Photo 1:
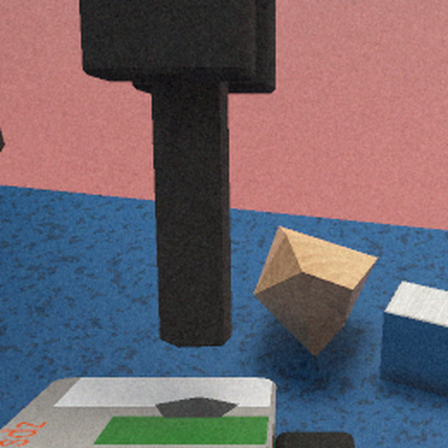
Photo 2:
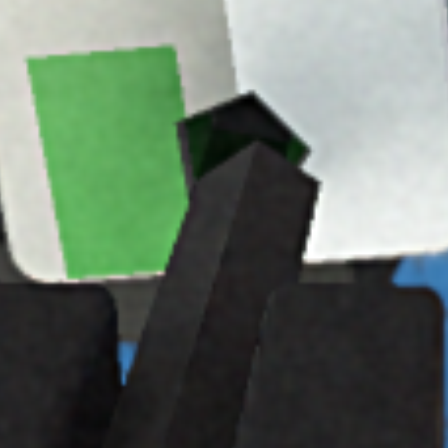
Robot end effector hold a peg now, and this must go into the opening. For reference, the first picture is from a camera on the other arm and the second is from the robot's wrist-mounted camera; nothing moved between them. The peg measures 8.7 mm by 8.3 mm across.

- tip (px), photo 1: (197, 340)
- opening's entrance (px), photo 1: (195, 407)
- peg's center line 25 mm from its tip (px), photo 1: (192, 122)
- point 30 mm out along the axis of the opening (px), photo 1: (188, 146)
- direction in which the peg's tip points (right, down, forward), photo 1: [0.00, 0.97, 0.24]
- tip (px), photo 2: (260, 198)
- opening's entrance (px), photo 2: (239, 156)
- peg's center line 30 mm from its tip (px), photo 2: (197, 416)
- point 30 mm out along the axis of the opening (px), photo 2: (180, 352)
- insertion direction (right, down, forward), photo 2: [0.03, -0.37, 0.93]
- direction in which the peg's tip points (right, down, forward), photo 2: [0.03, -0.37, 0.93]
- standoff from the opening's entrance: 0.76 cm
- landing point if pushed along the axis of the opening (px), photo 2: (271, 156)
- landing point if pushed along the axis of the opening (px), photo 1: (199, 402)

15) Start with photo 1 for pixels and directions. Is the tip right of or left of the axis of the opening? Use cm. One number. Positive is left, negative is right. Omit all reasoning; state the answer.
-0.04

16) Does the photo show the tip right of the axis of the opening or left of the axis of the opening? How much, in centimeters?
right, 0.04 cm

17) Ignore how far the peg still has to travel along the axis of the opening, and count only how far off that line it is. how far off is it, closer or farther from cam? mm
farther, 2.3 mm

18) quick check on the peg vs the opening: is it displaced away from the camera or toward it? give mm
away from the camera, 2.3 mm

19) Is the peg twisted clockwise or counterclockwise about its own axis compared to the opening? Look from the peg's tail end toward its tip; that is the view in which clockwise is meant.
counterclockwise
